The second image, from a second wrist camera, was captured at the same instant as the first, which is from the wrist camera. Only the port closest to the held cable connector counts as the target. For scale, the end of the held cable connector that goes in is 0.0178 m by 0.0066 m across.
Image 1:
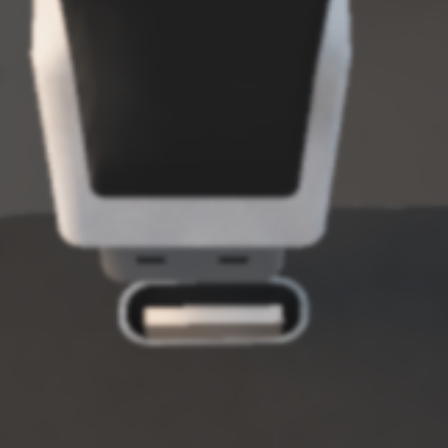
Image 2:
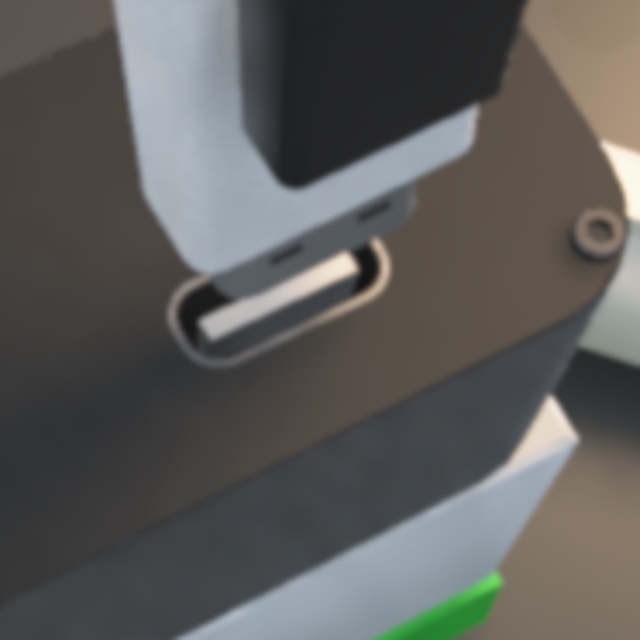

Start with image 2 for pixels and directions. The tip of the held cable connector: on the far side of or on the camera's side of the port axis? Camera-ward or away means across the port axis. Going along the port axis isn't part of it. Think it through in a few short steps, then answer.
Image 2: tip at (309, 231), port at (279, 290)
Image 1: tip at (192, 255), port at (213, 310)
Let g be the gap along the axis, d the offset away from image 2's camera, and s the offset to the right in image 2
s ≈ 1.6 mm
In image 2 it looks 4.9 mm out along the axis: 0.44 g + 0.9 d - 0.01 s = 4.9
In image 1 it looks 5.4 mm out along the axis: 0.6 g - 0.63 d + 0.5 s = 5.4
Solving: g = 8.9 mm, d = 1.1 mm
So: Far side

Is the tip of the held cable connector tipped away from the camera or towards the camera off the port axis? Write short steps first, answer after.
If it were straight, the held cable connector would be seen about 28° from end-on
It's seen about 33° from end-on
Its rear end leans 33 - 28 = 5° away from the camera, so its tip points towards the camera
So: Towards

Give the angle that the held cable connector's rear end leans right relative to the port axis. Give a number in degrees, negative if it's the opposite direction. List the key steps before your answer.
Tip at (309, 231)
10 mm back along its center line: (309, 157)
If it were straight, that would be at (319, 167)
The difference has a component of 12.0 px left
At about 13.49 px/mm, that's 12.0 / 13.49 = 0.9 mm
Its rear end leans asin(0.9 / 10) = 5° that way, so its tip points right
So: -5

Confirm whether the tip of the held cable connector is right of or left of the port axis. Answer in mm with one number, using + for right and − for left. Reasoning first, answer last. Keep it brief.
Tip at (309, 231), port at (279, 290)
Gap along the axis ≈ 8.9 mm
Pushed straight in, it lands at (300, 282)
Its miss has a component of 19.3 px right
Scale that way ≈ 11.82 px/mm
Offset = 19.3 / 11.82 = 1.6 mm
So: 1.6

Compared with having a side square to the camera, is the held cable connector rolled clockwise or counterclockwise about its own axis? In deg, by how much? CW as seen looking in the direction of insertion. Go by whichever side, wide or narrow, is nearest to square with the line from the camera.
30° counterclockwise
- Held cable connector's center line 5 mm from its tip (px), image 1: (192, 226)
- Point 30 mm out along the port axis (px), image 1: (207, 95)
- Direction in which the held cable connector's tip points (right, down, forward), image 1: [0.00, 0.33, 0.94]
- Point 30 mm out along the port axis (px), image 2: (308, 92)
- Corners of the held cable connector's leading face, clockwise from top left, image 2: (191, 248), (384, 154), (425, 215), (230, 311)
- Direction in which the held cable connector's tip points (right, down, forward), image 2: [0.00, 0.33, 0.94]
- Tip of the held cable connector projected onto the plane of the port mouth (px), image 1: (194, 310)

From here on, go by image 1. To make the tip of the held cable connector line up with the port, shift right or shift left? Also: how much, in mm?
2.0 mm right

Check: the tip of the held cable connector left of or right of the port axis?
Left
